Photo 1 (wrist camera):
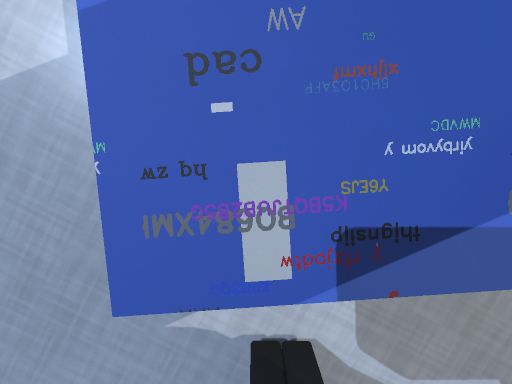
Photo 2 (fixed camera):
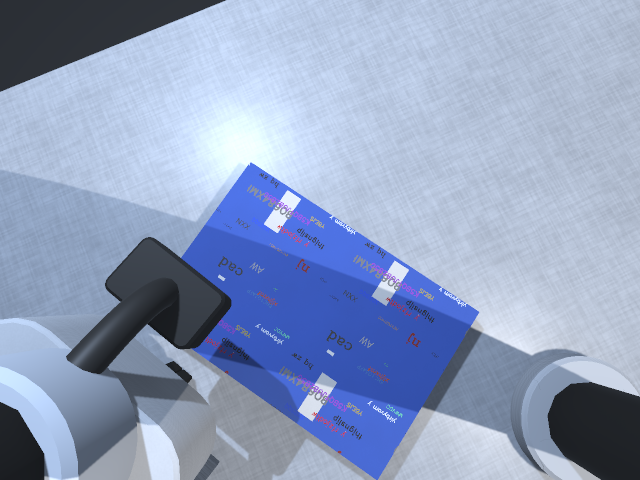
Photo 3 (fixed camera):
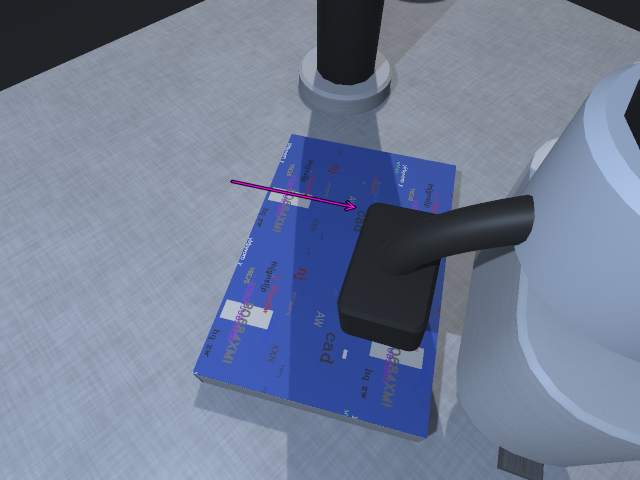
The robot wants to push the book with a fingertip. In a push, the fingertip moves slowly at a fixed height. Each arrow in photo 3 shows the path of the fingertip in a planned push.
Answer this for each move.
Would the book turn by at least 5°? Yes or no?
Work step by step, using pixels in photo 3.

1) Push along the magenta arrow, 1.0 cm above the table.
Center of mass: (343, 260)
Path: (231, 181) to (354, 207)
Looking along the push, its line passes 4.8 cm left of the center of mass.
Pushing on the left turns it clockwise.
Answer: Yes
